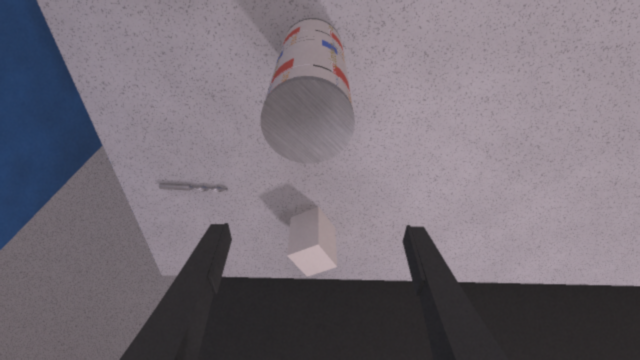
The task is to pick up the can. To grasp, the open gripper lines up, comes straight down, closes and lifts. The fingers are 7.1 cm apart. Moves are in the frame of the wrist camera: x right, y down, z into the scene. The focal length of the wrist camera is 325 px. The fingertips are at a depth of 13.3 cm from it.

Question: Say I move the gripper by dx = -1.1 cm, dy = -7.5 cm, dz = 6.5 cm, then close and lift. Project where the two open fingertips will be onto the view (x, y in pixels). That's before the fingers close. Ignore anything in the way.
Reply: (241, 90) and (357, 92)

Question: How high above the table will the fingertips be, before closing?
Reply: 10.8 cm

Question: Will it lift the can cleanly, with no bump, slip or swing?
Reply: Yes

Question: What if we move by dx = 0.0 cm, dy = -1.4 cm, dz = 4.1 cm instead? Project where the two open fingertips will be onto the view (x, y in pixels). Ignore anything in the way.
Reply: (251, 193) and (384, 195)

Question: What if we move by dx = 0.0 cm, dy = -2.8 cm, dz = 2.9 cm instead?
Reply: (246, 166) and (389, 168)

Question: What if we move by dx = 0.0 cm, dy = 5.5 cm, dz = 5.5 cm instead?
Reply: (256, 312) and (379, 313)

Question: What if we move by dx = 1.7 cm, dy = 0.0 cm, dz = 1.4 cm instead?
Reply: (276, 225) and (433, 227)

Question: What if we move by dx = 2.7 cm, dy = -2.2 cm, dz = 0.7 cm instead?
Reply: (297, 177) and (462, 179)

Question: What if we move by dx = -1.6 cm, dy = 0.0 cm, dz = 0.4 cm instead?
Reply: (195, 229) and (364, 231)

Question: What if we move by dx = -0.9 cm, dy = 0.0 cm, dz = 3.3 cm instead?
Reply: (231, 220) and (370, 222)

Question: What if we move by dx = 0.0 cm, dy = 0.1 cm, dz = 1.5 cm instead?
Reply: (239, 227) and (395, 229)
